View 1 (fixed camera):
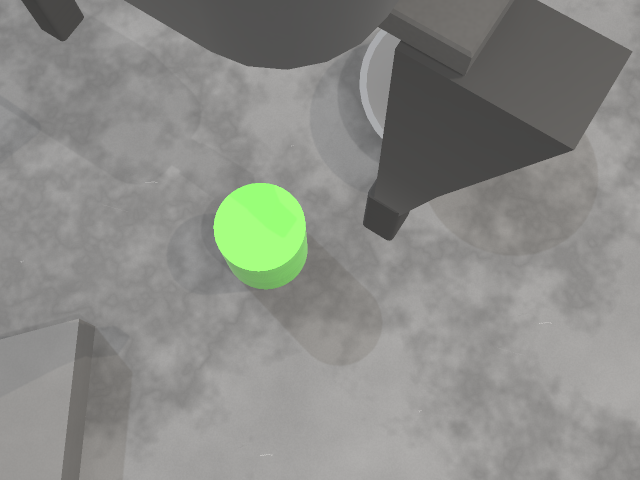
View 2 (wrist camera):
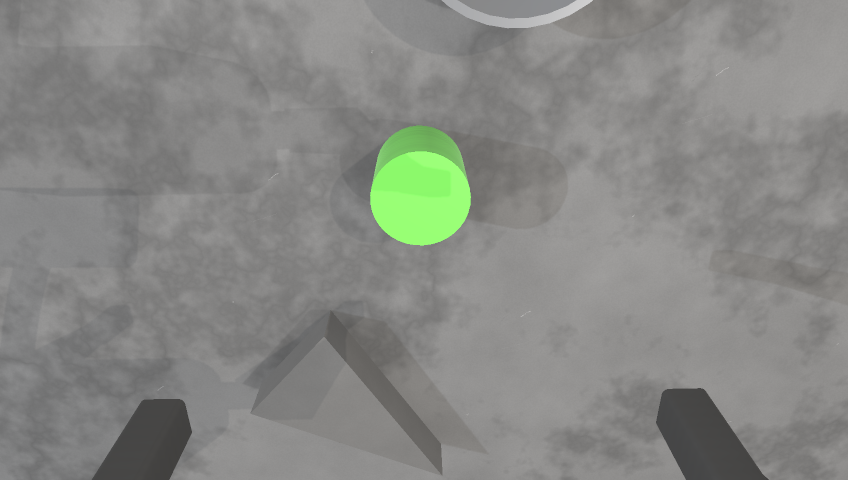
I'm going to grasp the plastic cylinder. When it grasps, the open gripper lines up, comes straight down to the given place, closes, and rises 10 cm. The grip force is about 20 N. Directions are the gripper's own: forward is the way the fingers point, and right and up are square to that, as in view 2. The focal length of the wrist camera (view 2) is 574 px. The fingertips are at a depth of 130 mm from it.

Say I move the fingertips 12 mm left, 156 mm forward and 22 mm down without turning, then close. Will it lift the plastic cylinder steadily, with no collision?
No.
